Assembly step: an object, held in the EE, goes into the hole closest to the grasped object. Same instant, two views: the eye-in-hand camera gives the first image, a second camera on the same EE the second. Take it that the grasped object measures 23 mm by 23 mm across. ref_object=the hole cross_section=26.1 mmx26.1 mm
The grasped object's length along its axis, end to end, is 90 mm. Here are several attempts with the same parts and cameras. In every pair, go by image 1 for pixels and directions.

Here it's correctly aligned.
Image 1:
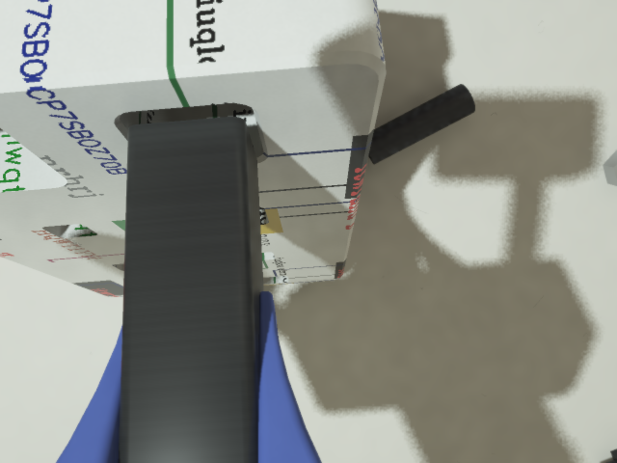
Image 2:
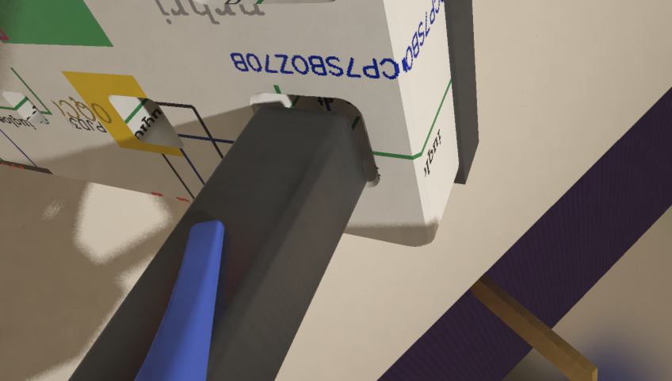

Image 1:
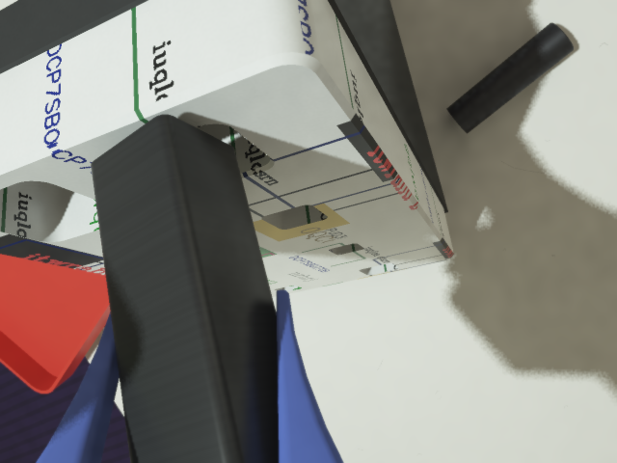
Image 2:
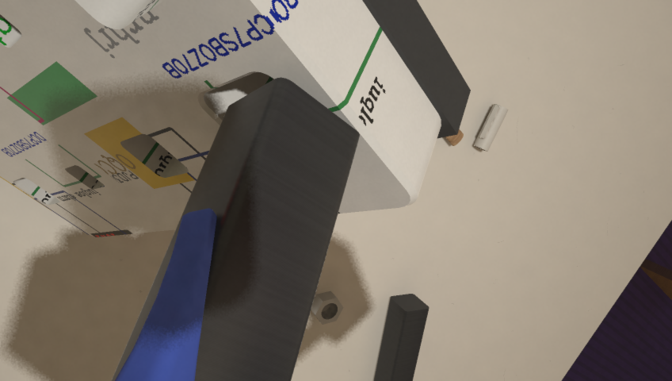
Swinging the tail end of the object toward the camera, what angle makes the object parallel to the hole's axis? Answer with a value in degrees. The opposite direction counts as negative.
-5
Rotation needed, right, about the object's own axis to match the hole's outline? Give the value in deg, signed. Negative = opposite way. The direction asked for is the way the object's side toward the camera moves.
7
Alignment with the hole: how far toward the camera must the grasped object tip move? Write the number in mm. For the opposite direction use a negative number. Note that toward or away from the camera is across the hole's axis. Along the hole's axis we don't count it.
-10
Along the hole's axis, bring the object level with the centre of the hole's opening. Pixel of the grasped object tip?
(164, 142)

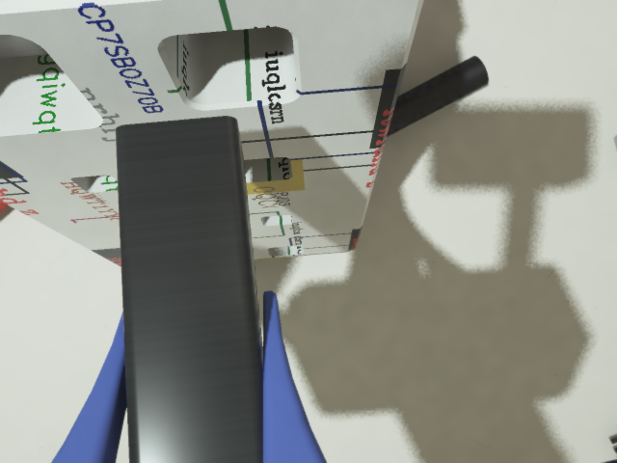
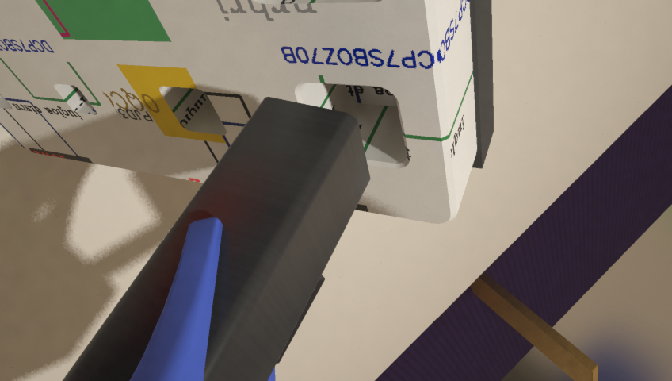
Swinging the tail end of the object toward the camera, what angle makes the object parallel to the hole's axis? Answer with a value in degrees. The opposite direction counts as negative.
3
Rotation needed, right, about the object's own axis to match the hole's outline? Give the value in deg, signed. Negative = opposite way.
-5
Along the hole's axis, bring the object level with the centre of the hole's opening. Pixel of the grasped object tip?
(185, 76)

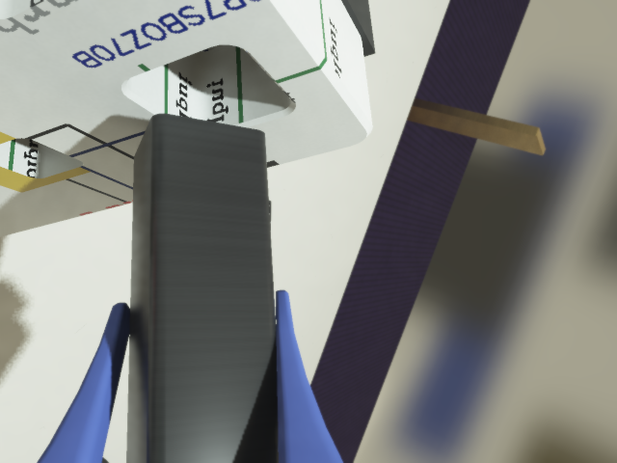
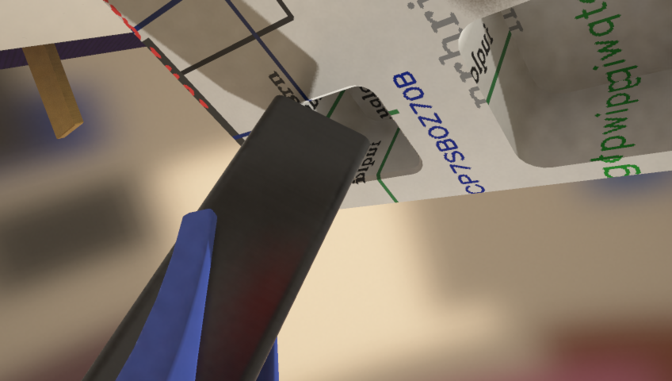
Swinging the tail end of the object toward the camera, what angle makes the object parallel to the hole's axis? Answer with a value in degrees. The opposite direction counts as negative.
0
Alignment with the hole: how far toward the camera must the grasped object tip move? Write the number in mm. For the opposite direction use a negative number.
7
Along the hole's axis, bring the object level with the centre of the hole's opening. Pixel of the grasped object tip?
(197, 115)
